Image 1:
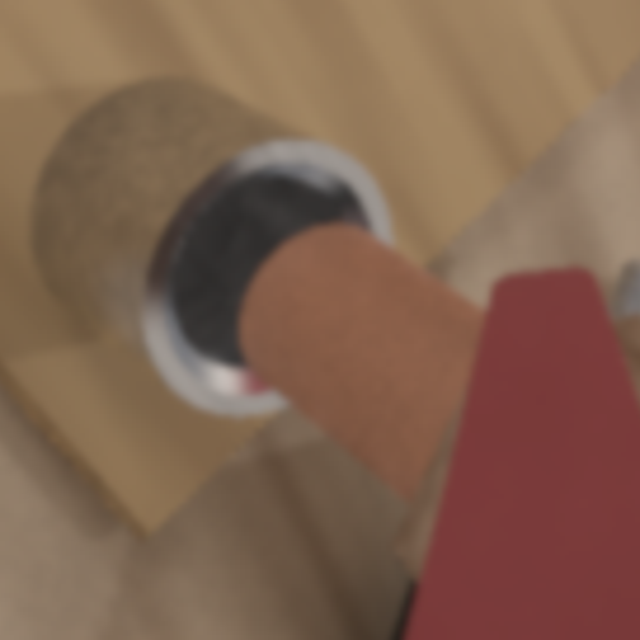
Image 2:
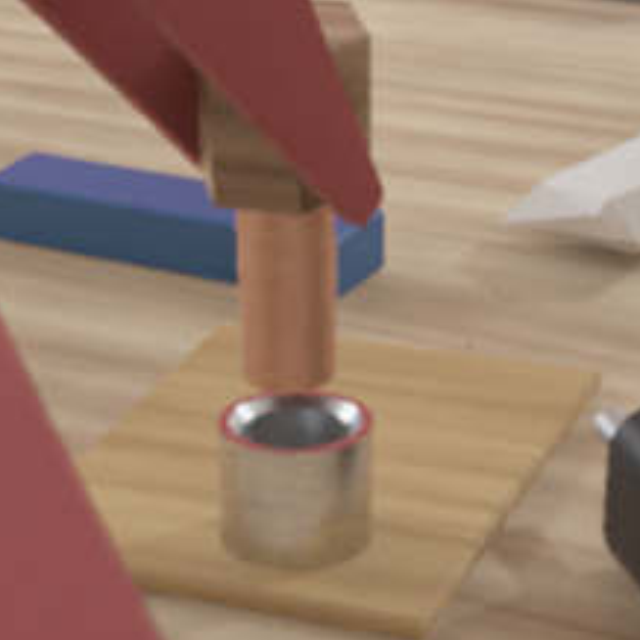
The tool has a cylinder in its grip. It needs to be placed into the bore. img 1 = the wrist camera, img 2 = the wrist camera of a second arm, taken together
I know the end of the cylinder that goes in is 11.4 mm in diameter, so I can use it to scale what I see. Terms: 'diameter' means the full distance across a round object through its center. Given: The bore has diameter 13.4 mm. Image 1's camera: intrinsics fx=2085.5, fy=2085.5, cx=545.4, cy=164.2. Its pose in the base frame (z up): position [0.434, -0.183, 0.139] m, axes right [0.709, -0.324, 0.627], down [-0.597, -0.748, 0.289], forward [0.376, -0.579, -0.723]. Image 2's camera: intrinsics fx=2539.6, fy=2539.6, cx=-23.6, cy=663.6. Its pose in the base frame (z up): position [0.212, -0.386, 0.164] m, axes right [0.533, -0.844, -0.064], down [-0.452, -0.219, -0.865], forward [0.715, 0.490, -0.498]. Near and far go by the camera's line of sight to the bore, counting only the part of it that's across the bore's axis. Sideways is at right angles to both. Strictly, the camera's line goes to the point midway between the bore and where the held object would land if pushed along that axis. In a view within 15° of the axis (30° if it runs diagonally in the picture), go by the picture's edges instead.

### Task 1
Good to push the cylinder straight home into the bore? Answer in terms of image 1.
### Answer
No. Tilt the cylinder's back end 3° toward the top of the picture, pivoting on its tip. Then guide it straight in.
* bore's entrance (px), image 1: (272, 279)
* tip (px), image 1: (320, 309)
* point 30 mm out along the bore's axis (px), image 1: (566, 460)
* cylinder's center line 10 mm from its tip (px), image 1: (407, 374)
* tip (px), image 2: (289, 371)
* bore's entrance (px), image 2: (295, 420)
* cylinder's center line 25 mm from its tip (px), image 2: (284, 177)
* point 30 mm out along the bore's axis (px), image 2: (294, 185)
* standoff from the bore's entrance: 6.5 mm
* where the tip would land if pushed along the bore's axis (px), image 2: (289, 420)
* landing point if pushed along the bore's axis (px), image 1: (265, 275)
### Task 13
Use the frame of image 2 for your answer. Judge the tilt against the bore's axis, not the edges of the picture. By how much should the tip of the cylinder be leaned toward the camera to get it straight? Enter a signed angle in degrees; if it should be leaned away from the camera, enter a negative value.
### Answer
3°
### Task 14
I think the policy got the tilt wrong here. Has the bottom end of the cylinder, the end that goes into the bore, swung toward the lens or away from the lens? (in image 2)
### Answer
away
